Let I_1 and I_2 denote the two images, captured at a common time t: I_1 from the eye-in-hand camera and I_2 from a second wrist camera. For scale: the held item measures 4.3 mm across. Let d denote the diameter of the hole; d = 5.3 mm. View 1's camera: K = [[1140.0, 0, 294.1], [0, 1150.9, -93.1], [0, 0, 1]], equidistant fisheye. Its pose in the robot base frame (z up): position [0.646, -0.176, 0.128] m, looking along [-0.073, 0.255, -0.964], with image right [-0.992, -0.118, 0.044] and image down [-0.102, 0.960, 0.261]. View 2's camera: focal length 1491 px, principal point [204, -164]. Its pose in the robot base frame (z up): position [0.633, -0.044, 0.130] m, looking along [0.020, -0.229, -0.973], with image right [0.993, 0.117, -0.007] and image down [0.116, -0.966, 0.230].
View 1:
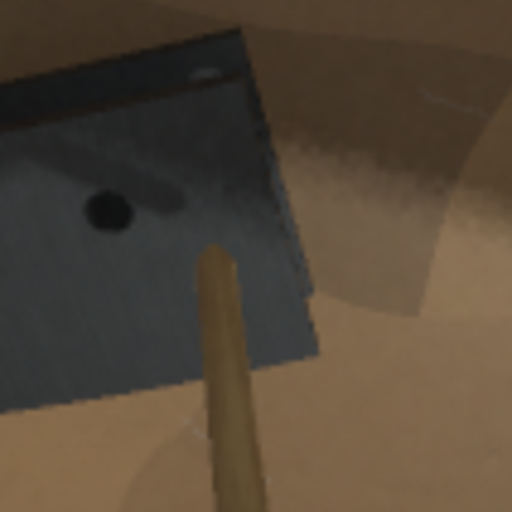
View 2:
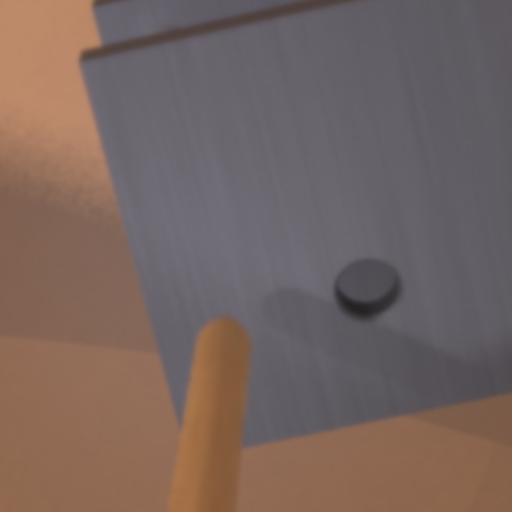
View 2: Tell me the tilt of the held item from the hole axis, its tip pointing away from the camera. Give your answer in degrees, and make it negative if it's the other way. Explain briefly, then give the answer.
Tip at [226, 327]
20 mm back along its center line: [206, 478]
If it were straight, that would be at [228, 491]
The difference has a component of 14.2 px toward the camera
At about 13.03 px/mm, that's 14.2 / 13.03 = 1.1 mm
Its tail end leans asin(1.1 / 20) = 3° that way, so its tip points away from the camera
So: 3
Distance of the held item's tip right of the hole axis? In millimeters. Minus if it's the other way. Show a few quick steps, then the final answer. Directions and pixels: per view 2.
Tip at [226, 327], hole at [368, 290]
Gap along the axis ≈ 7.0 mm
Pushed straight in, it lands at [225, 282]
Its miss has a component of 141.2 px left
Scale that way ≈ 11.79 px/mm
Offset = 141.2 / 11.79 = 12.0 mm
So: -12.0
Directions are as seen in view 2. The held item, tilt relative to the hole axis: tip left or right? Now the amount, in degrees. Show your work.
Tip at [226, 327]
20 mm back along its center line: [206, 478]
If it were straight, that would be at [228, 491]
The difference has a component of 20.6 px left
At about 14.86 px/mm, that's 20.6 / 14.86 = 1.4 mm
Its tail end leans asin(1.4 / 20) = 4° that way, so its tip points right
So: 4 degrees right
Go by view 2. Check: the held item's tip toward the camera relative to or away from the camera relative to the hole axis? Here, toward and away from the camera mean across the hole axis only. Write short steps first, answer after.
View 2: tip at [226, 327], hole at [368, 290]
View 1: tip at [213, 252], hole at [108, 214]
Let g be the gap along the axis, d the offset away from view 2's camera, and s the offset to the right in view 2
s ≈ -12.0 mm
In view 2 it looks 1.0 mm out along the axis: 0.51 g + 0.86 d + 0.08 s = 1.0
In view 1 it looks 1.8 mm out along the axis: 0.52 g - 0.81 d + 0.29 s = 1.8
Solving: g = 7.1 mm, d = -1.9 mm
So: Toward
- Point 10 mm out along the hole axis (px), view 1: [98, 261]
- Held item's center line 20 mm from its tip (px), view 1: [226, 373]
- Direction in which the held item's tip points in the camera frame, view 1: [-0.12, -0.30, 0.95]
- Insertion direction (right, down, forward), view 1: [-0.04, -0.26, 0.96]
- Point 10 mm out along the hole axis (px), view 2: [381, 357]
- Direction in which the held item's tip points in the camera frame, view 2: [0.08, -0.18, 0.98]
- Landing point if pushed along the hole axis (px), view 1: [215, 219]
